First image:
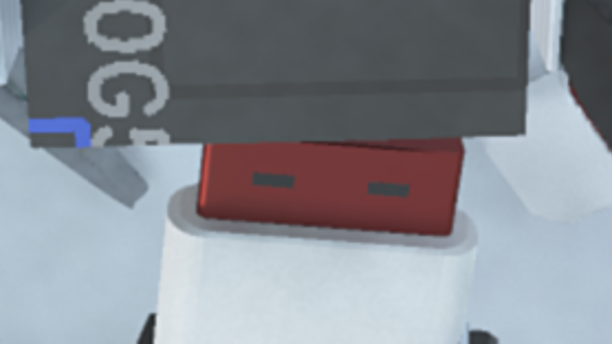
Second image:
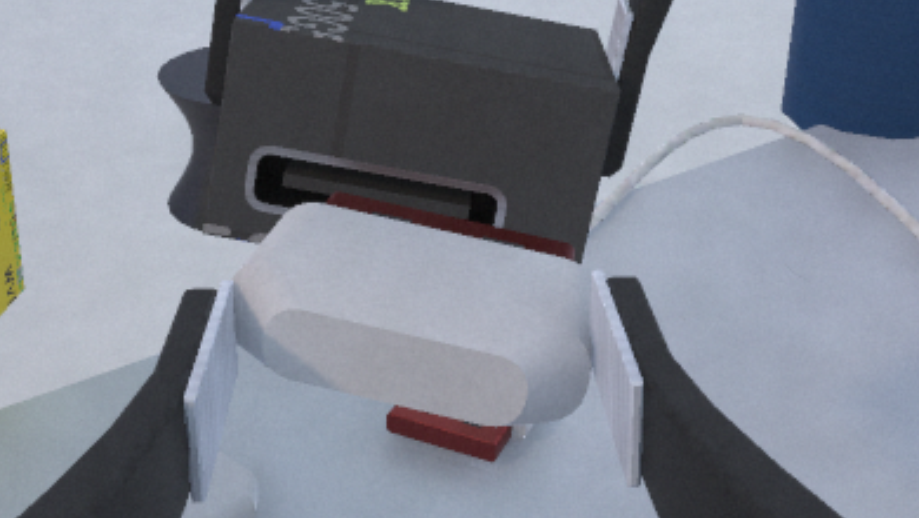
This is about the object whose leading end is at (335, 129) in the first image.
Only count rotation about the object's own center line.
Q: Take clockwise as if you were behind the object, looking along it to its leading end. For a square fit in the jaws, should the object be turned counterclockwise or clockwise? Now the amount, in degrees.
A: Counterclockwise, 11.5 degrees
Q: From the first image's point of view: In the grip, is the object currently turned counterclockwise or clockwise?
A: Counterclockwise
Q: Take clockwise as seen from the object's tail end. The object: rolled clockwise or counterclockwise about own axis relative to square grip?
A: Clockwise
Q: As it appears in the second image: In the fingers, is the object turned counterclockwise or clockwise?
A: Clockwise
